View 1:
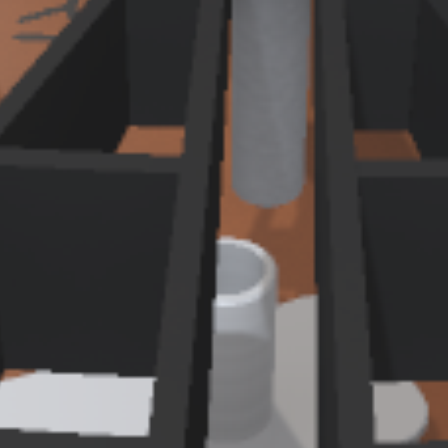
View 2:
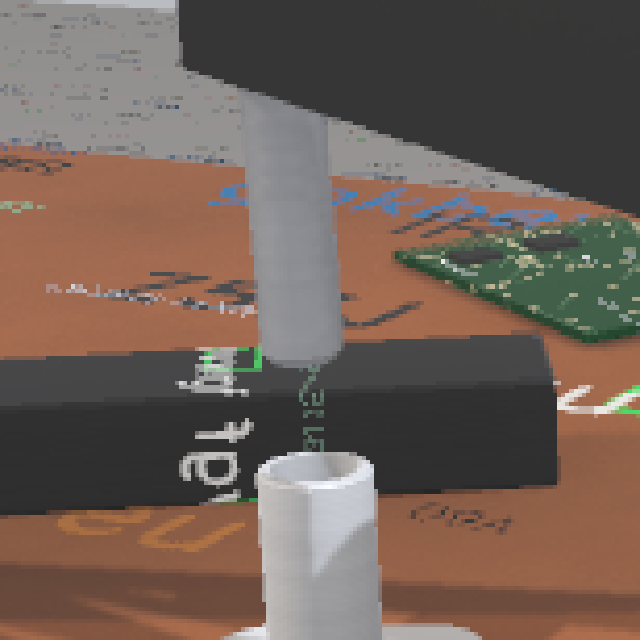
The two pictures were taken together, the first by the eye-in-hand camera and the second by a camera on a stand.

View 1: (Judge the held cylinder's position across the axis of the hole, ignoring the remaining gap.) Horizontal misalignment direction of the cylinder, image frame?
right
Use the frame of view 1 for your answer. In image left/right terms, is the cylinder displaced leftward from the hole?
No
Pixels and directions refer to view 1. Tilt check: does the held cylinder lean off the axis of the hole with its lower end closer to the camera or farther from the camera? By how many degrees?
1.1° closer
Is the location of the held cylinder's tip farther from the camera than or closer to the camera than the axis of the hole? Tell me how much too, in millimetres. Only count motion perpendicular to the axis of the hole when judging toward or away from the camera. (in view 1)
3 mm farther
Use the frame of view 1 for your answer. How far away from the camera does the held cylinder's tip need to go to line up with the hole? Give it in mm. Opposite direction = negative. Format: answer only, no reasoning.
-3
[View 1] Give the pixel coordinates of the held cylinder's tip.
(267, 190)
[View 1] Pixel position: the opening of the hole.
(227, 269)
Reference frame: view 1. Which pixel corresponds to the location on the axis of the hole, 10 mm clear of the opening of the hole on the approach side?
(227, 205)
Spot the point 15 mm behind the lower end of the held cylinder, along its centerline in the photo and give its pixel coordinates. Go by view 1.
(269, 85)
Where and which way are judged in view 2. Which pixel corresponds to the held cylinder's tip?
(303, 359)
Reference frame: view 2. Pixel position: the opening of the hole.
(314, 467)
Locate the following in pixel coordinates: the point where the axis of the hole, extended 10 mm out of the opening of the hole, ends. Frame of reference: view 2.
(308, 367)
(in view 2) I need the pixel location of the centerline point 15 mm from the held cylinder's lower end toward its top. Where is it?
(290, 207)
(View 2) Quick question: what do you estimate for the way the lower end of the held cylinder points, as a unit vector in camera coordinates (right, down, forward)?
[0.04, 0.93, 0.37]
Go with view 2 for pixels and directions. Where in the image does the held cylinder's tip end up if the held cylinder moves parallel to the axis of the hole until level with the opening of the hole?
(309, 450)
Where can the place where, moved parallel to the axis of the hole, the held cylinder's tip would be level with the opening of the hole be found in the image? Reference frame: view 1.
(266, 249)
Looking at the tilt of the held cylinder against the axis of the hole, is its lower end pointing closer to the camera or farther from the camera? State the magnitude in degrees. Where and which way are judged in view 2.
0.7° closer
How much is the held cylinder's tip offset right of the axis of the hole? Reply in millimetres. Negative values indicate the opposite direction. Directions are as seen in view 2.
0
